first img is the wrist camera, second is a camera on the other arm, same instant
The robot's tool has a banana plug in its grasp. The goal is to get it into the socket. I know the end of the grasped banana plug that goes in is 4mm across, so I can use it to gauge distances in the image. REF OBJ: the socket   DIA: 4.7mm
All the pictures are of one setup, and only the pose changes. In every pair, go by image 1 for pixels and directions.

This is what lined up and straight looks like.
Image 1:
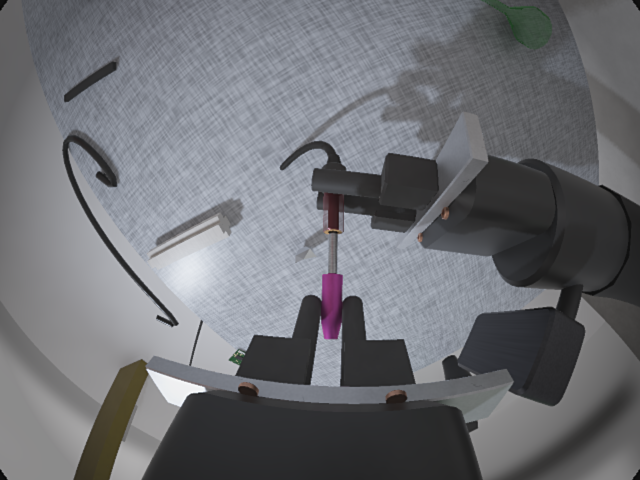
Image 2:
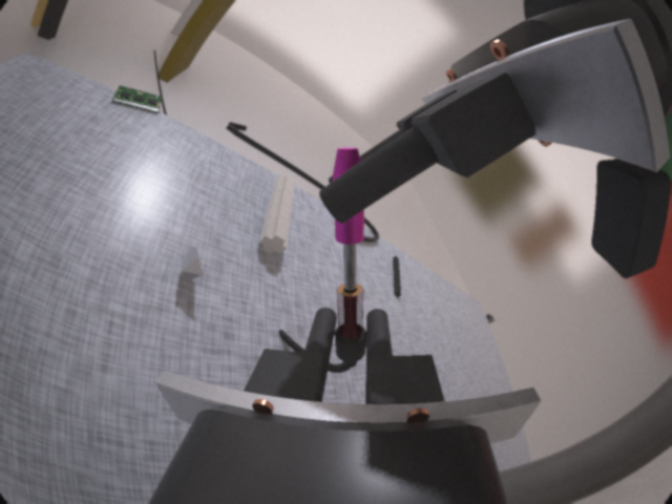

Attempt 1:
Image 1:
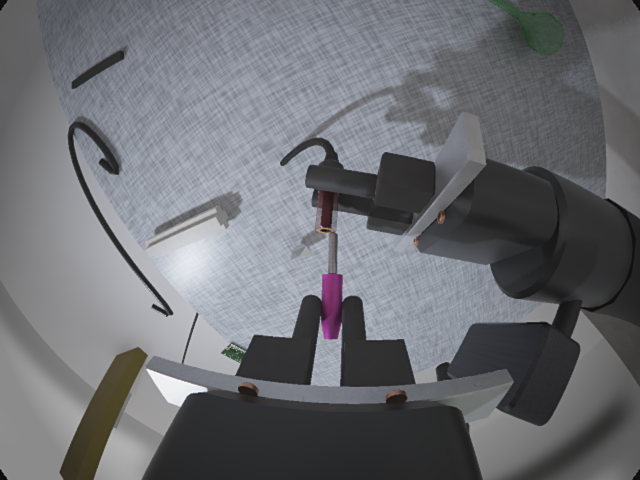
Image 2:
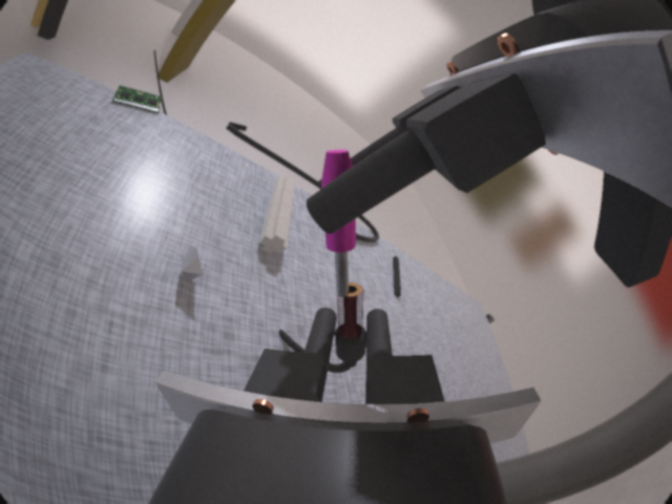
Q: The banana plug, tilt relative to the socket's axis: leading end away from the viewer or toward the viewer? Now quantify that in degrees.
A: 0°
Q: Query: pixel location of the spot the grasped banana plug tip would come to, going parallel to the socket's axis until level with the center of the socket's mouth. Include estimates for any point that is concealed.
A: (333, 232)
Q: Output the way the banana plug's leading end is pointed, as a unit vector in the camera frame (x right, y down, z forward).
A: [0.03, -0.96, 0.26]

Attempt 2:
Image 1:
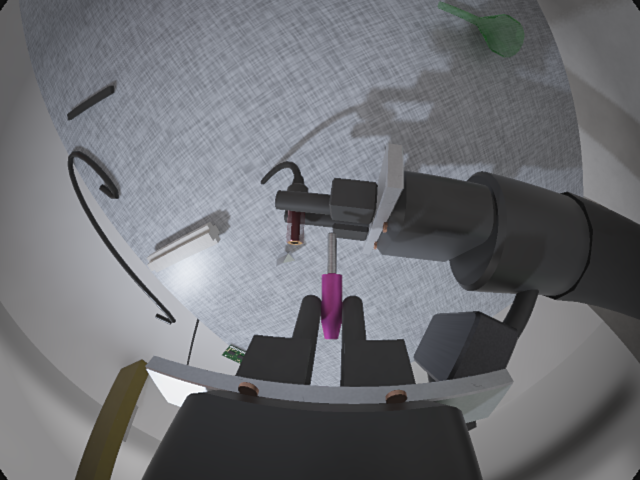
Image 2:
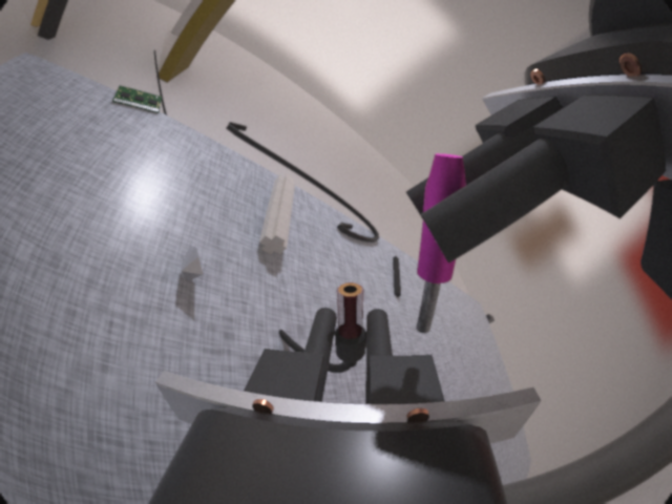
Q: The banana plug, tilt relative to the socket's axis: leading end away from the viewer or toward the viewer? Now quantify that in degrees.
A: 0°
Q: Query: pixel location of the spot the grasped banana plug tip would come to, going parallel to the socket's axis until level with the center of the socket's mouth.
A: (332, 230)
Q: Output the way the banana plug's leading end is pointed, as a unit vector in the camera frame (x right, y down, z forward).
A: [0.01, -0.96, 0.26]

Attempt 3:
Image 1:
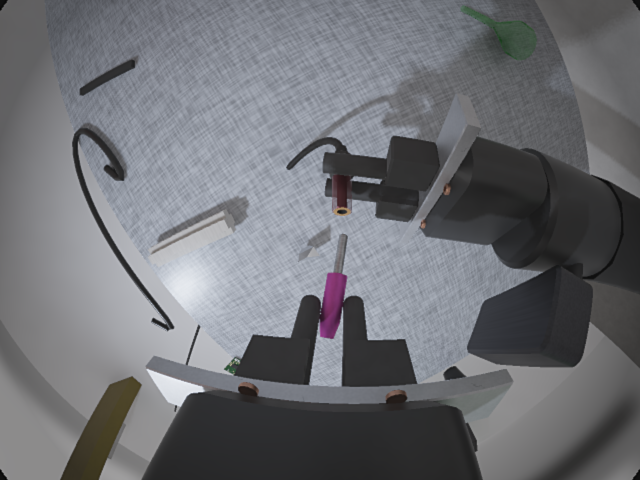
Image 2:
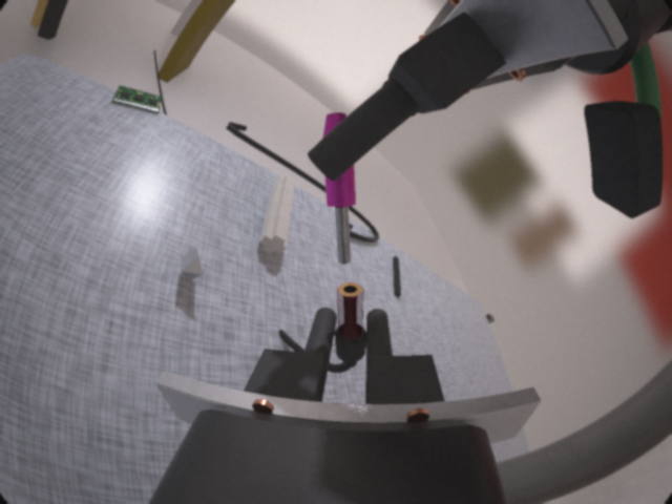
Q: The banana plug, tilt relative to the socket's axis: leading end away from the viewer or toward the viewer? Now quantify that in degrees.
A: Toward, 2°
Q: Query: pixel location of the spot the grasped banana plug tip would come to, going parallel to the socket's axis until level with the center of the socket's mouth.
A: (343, 213)
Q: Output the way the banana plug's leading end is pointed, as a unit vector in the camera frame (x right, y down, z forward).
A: [0.17, -0.93, 0.32]

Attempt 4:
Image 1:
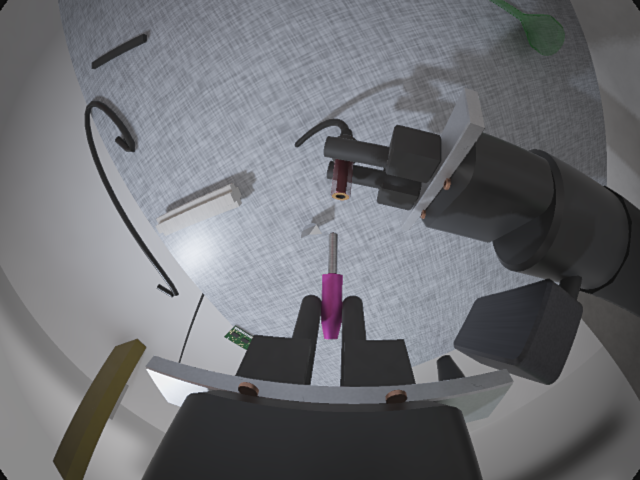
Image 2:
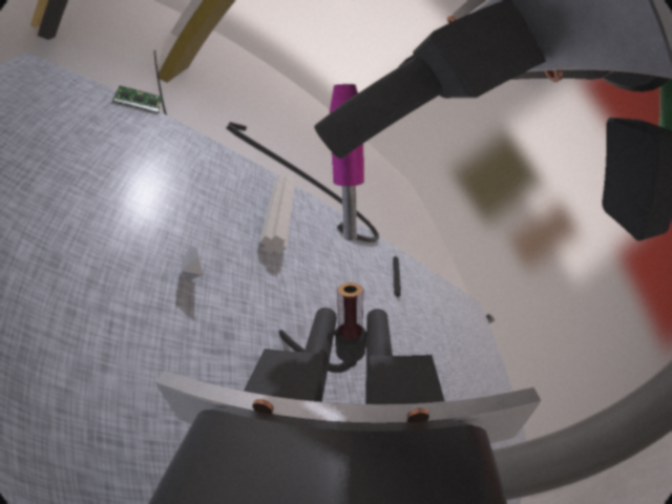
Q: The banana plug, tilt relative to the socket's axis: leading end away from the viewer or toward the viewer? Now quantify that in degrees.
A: 0°
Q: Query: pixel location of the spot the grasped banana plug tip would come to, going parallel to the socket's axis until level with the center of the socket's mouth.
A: (337, 196)
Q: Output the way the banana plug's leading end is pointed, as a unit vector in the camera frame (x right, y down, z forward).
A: [0.03, -0.96, 0.26]
